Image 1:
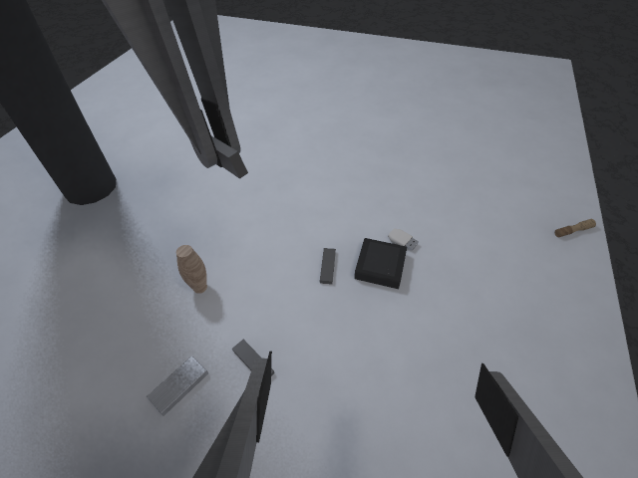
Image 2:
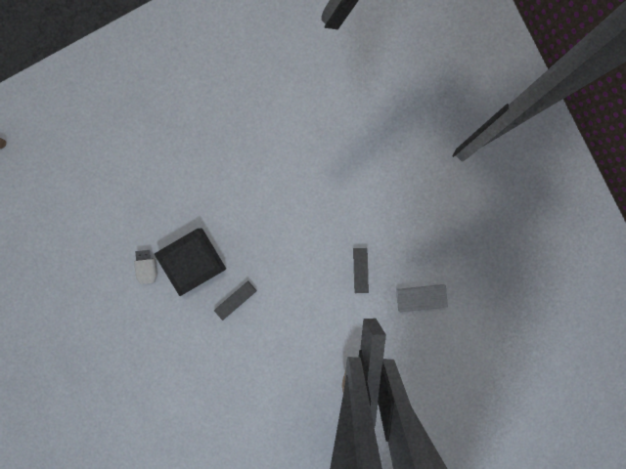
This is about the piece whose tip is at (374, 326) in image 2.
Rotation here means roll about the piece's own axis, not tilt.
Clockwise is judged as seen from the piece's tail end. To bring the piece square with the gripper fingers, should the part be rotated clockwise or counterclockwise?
counterclockwise
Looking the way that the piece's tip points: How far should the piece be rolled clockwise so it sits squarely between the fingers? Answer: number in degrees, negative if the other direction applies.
-9
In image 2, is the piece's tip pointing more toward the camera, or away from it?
toward
